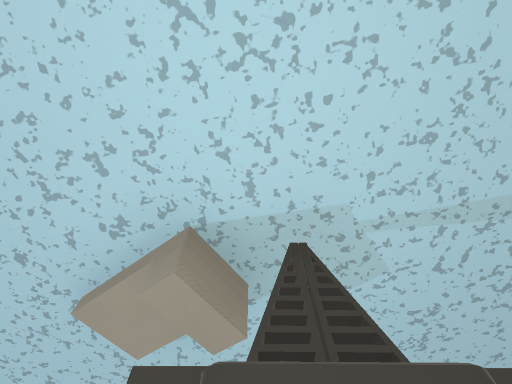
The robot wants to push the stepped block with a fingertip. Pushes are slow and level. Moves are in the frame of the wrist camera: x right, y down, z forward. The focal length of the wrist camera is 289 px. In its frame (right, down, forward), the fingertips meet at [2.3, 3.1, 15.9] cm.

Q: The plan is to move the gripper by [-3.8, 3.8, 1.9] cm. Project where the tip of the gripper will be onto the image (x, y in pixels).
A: [231, 303]

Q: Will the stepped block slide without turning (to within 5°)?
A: No.

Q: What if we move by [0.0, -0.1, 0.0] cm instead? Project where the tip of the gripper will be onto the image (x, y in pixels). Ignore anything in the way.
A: [297, 246]

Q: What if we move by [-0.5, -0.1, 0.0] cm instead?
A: [288, 245]
